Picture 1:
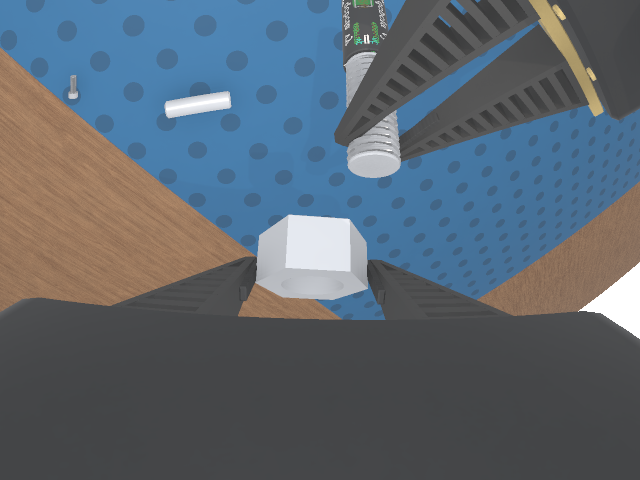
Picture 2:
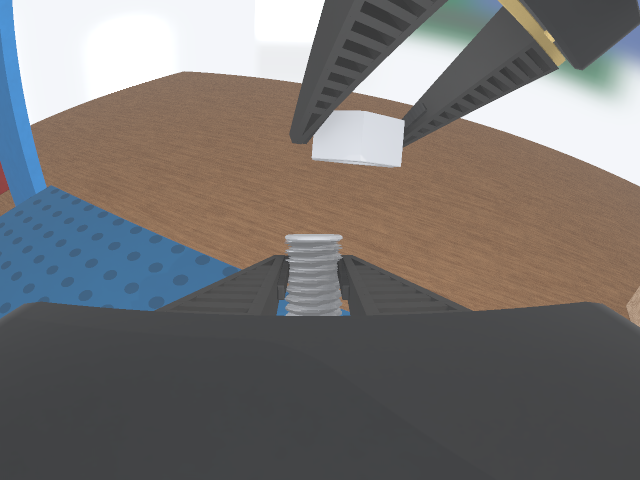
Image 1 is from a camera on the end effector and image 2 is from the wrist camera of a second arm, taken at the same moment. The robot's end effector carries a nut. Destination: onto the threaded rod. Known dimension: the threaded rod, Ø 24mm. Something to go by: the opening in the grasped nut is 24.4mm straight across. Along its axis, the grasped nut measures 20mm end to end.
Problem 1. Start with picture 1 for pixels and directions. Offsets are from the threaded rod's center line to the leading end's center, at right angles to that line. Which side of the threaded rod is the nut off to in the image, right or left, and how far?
Left, 25.4 mm
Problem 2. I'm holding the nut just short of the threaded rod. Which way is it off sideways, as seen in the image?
Left.
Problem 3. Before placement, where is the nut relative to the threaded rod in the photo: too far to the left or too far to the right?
It's too far to the left.
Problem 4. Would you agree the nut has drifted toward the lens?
No
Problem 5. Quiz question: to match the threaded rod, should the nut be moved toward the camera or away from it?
Toward it
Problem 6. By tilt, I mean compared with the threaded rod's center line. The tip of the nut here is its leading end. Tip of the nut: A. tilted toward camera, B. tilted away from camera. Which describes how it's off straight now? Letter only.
B
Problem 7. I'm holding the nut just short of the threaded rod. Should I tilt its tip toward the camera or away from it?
Toward the camera.
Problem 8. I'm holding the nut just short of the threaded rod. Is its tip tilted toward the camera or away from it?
Away from the camera.
